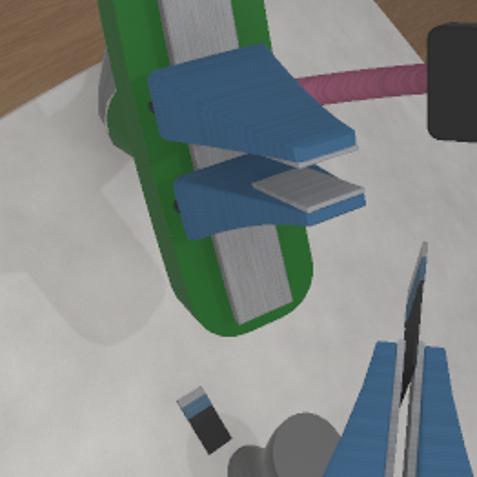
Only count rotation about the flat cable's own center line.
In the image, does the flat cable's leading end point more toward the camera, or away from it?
away
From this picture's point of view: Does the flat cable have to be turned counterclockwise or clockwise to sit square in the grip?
counterclockwise
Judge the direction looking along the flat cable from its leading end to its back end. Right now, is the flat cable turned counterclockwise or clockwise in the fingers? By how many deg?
counterclockwise, 6°
